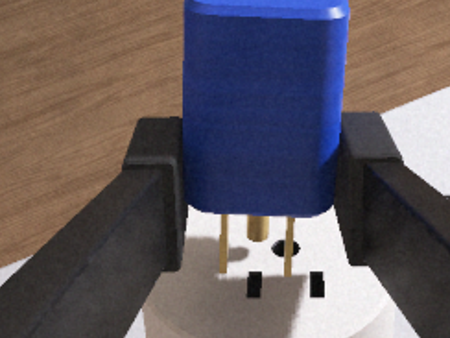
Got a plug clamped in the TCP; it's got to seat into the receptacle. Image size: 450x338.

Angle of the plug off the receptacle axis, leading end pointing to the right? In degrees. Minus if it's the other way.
-4
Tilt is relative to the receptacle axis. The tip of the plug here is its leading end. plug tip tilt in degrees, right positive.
-4
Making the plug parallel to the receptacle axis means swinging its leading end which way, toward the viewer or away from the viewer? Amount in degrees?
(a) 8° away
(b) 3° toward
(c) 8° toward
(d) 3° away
a
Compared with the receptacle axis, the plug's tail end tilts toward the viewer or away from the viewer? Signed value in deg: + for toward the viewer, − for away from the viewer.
-8
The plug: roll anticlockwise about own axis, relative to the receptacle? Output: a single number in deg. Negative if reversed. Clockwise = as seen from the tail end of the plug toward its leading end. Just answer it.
0
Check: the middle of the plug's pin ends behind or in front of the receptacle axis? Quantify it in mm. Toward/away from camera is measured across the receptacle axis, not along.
In front, 0.2 mm
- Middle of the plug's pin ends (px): (256, 253)
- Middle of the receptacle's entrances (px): (285, 267)
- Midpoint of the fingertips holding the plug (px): (260, 164)
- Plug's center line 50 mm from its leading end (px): (266, 20)
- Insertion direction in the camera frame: [0.03, 0.85, 0.53]
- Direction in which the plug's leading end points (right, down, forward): [-0.03, 0.91, 0.41]
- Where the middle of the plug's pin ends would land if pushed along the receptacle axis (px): (256, 268)
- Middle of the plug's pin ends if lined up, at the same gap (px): (285, 251)
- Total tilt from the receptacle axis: 9°
